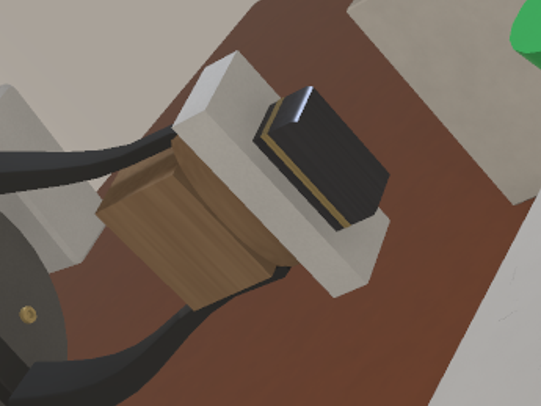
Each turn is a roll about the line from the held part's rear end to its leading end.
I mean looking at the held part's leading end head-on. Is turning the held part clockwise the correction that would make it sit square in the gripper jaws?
Yes
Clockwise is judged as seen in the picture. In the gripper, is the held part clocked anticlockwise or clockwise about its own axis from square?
Anticlockwise
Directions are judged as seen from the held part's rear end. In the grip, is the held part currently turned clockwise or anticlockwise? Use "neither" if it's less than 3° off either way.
Clockwise
